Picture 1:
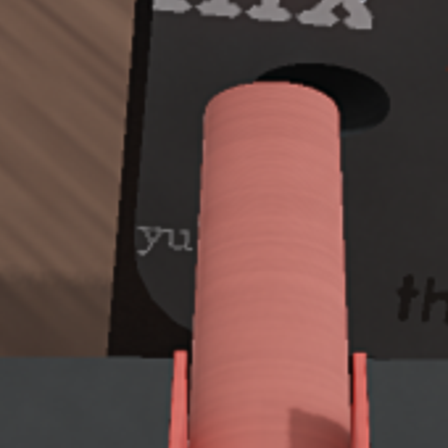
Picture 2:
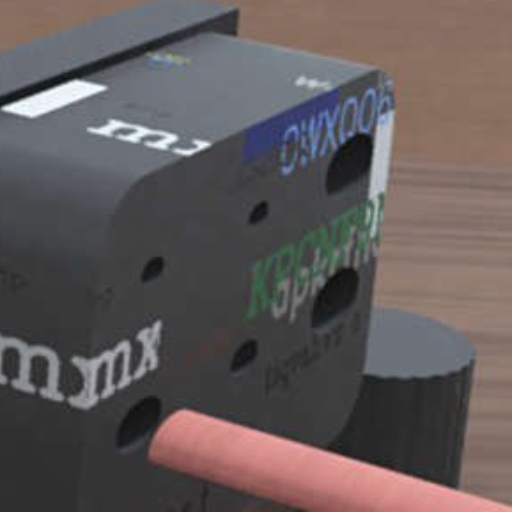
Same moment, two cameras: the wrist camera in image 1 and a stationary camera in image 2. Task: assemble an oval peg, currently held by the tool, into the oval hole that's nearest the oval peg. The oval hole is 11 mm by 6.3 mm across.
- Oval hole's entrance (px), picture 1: (319, 100)
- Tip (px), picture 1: (271, 114)
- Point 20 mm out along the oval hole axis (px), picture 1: (322, 227)
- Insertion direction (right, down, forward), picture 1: [0.01, -0.55, 0.83]
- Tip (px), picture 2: (170, 436)
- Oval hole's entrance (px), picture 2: (138, 424)
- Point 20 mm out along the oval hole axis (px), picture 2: (291, 470)
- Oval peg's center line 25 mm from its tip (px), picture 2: (368, 496)
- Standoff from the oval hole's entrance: 6.1 mm
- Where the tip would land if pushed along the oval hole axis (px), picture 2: (124, 422)
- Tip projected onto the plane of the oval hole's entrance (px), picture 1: (271, 77)
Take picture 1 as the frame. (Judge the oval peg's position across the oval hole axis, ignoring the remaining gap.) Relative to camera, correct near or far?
Far
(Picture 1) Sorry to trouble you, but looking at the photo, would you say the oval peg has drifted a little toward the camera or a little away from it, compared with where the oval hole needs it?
toward
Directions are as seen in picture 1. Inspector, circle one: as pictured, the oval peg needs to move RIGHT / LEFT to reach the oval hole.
Right
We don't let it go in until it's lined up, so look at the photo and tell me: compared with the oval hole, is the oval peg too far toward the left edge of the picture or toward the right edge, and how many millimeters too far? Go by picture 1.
Toward the left edge, 3.6 mm
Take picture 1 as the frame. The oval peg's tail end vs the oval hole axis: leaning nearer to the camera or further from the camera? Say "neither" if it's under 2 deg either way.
neither
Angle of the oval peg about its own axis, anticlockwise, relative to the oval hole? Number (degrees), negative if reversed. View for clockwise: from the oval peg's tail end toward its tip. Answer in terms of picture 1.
5.5
